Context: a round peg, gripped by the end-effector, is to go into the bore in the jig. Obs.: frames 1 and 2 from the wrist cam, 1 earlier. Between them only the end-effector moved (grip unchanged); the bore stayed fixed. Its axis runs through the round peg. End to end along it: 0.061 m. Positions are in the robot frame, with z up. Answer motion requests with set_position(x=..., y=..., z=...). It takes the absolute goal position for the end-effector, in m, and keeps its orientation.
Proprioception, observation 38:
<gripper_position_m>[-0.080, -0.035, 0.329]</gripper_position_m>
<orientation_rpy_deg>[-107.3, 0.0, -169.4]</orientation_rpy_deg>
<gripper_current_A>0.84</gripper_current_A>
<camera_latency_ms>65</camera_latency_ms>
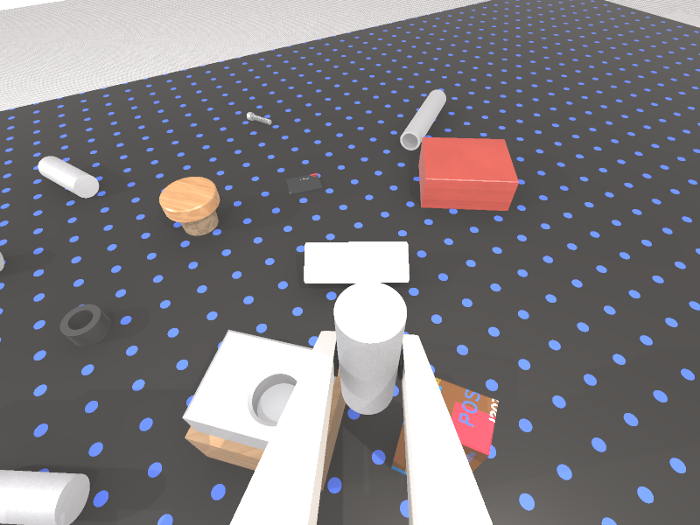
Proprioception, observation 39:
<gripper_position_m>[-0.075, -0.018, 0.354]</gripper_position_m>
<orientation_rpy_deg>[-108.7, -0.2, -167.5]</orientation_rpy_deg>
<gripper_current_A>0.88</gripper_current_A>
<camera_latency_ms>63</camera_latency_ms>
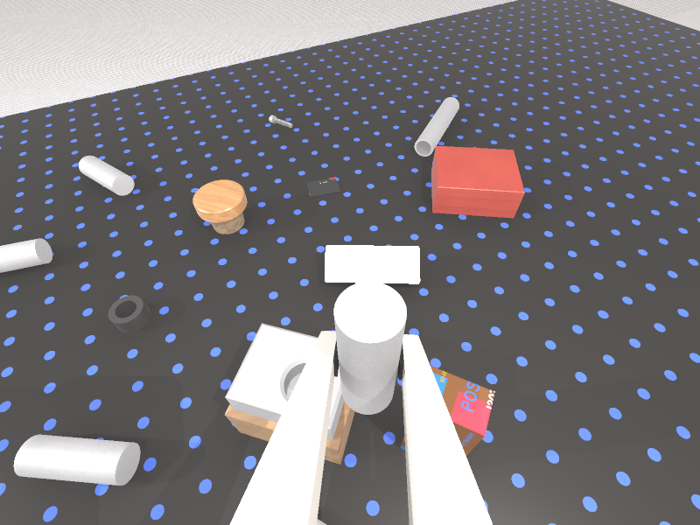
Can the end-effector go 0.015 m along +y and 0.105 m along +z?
set_position(x=-0.075, y=-0.003, z=0.459)
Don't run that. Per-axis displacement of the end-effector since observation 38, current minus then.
[0.005, 0.017, 0.025]
